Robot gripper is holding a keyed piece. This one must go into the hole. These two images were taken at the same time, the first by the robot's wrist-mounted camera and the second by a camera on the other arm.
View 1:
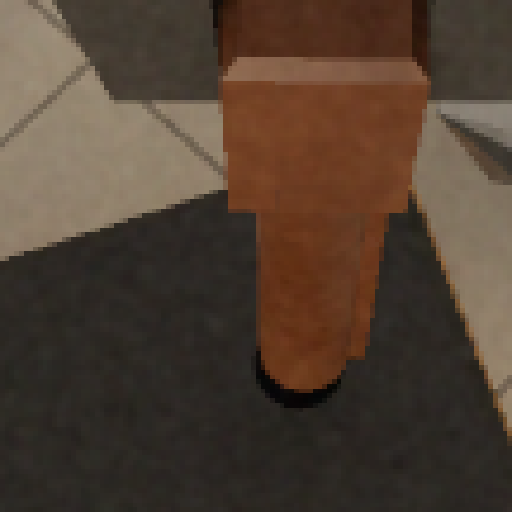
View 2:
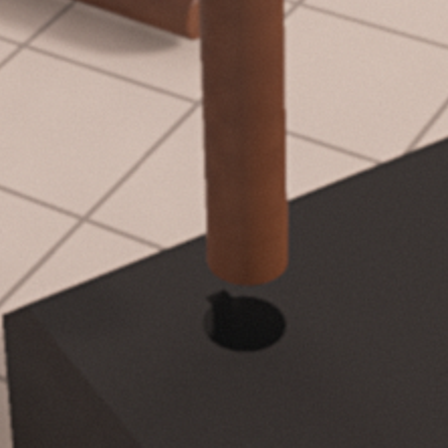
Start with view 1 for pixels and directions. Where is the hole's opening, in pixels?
[299, 363]

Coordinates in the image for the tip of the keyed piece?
[304, 347]

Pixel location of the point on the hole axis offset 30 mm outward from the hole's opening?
[296, 265]

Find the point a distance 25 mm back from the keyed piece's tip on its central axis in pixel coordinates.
[309, 259]

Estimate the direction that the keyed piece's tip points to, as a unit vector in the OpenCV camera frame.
[-0.02, 0.46, 0.89]

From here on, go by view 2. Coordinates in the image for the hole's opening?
[244, 323]

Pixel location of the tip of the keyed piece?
[247, 262]

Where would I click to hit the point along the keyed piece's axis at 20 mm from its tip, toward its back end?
[243, 101]

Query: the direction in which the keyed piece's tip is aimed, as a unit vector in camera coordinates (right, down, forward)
[0.07, 0.89, 0.45]

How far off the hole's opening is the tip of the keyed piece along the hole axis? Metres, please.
0.0077 m

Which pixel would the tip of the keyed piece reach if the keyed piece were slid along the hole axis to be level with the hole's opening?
[247, 319]

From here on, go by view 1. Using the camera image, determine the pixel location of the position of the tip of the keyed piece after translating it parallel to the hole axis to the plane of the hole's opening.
[304, 369]

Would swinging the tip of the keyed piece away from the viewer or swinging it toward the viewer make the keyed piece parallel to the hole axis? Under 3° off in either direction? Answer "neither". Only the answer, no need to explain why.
neither

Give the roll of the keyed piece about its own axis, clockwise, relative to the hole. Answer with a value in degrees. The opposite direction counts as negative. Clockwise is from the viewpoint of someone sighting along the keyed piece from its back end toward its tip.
19.0

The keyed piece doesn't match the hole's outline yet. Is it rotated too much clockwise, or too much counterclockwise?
It's rotated too much clockwise.

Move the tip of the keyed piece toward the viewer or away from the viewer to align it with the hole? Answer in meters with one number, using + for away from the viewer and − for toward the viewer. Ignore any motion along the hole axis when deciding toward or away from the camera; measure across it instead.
0.0006

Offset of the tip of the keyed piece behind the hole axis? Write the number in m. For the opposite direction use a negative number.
-0.0006

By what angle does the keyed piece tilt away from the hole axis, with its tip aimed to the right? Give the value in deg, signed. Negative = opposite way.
-1.2

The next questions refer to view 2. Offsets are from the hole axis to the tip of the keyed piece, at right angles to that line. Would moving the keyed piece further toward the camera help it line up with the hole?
Yes
